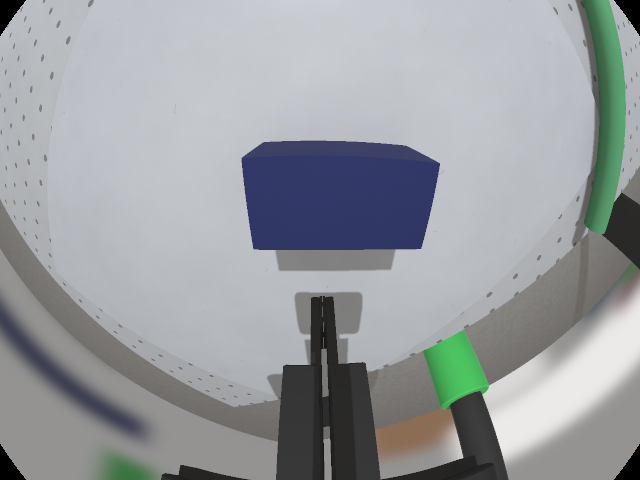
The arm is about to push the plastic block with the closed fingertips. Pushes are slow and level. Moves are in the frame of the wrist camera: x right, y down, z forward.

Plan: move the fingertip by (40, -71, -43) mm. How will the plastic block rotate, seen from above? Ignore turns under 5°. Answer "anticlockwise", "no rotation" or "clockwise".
anticlockwise
